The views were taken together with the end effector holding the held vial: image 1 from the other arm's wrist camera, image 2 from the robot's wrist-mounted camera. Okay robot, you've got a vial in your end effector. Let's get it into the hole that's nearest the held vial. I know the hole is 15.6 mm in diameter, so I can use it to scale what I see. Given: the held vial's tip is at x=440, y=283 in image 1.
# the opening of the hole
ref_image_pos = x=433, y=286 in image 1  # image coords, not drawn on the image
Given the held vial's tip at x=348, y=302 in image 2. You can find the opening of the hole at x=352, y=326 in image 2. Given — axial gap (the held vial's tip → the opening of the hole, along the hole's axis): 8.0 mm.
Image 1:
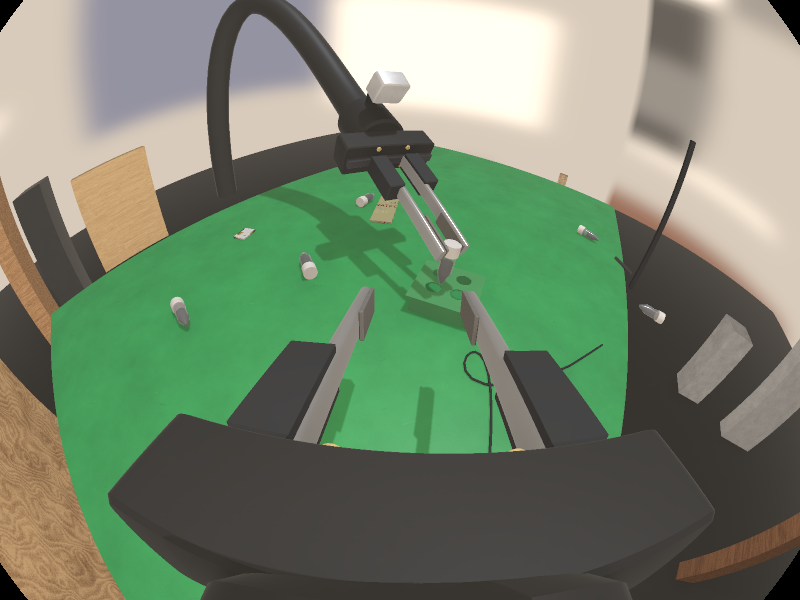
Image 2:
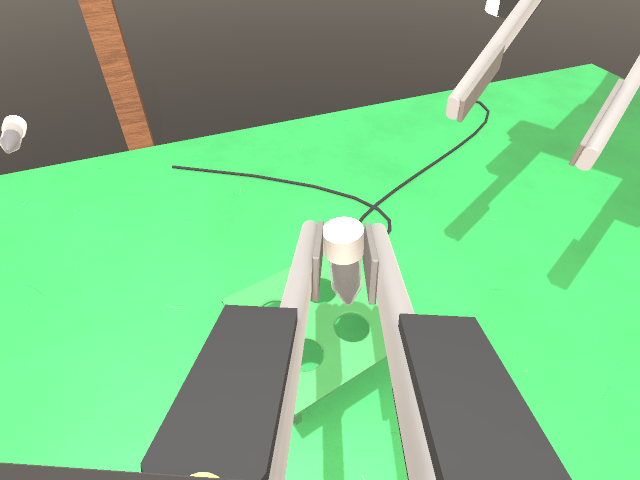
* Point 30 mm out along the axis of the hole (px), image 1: x=438, y=260
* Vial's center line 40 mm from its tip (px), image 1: x=452, y=246
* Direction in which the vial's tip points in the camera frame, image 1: [-0.17, 0.76, 0.63]
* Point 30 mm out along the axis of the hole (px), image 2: x=356, y=281
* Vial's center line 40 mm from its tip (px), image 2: x=343, y=235
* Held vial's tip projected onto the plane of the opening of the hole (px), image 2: x=347, y=313
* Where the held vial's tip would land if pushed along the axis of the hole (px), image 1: x=439, y=289

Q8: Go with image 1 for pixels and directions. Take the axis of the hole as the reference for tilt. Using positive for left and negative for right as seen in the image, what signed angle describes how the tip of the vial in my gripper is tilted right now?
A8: 5°

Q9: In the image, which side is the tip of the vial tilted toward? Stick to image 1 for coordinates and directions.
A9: Left

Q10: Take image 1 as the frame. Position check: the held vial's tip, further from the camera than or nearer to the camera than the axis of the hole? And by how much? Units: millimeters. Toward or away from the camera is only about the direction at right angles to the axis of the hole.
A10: Nearer, 3.3 mm

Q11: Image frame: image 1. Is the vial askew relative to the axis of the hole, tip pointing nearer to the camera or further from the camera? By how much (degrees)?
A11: Nearer, 3 degrees

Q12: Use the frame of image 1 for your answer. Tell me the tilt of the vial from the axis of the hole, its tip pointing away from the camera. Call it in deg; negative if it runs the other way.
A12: -3
